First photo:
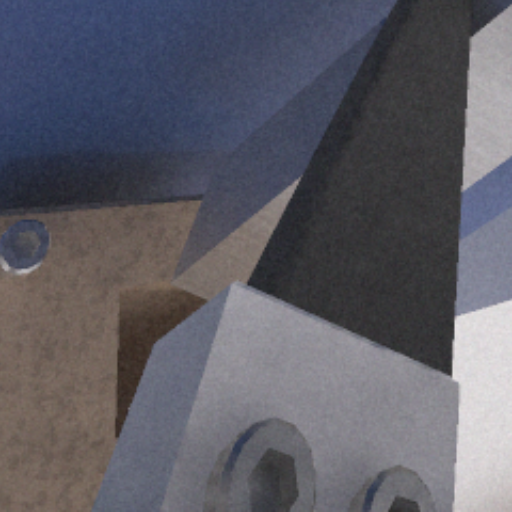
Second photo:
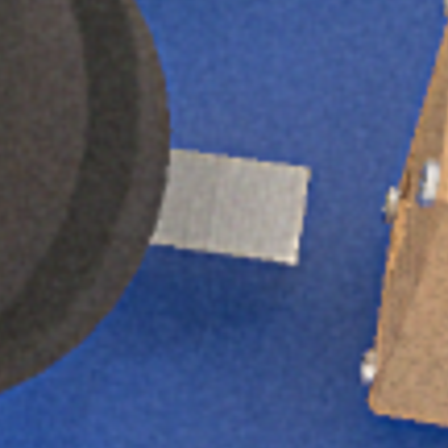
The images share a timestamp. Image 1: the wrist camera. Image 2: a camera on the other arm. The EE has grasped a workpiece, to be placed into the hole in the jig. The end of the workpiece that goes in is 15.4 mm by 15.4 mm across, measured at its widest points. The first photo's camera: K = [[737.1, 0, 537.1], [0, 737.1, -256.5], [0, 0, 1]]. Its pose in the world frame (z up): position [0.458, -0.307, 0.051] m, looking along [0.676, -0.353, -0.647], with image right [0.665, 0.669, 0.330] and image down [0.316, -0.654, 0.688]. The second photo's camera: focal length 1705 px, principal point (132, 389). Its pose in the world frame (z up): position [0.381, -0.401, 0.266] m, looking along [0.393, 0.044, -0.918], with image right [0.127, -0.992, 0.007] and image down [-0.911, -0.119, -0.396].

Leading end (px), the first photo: (243, 243)
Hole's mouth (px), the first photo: (176, 346)
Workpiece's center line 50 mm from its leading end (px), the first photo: (490, 45)
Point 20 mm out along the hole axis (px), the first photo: (262, 287)
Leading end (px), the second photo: (302, 217)
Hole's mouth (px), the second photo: (401, 217)
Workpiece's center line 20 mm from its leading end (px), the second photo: (183, 200)
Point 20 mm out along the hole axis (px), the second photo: (278, 197)
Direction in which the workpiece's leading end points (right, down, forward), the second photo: [0.98, 0.15, -0.10]
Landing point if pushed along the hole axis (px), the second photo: (396, 233)
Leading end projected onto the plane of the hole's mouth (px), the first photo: (180, 289)
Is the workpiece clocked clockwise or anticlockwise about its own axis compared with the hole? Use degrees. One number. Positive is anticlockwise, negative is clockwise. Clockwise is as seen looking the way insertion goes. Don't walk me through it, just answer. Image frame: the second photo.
-27
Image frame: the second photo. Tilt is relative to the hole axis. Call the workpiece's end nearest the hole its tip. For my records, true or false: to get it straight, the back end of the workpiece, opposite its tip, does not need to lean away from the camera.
True
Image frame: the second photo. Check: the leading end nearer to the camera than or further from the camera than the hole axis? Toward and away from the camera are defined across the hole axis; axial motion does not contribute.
Further
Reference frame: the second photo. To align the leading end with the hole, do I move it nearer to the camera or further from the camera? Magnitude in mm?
Nearer, 6.1 mm
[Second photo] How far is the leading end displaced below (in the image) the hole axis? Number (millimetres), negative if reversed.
2.7
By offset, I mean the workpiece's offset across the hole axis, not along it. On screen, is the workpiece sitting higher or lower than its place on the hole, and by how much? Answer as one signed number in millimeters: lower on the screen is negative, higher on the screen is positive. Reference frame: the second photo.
-2.7 mm
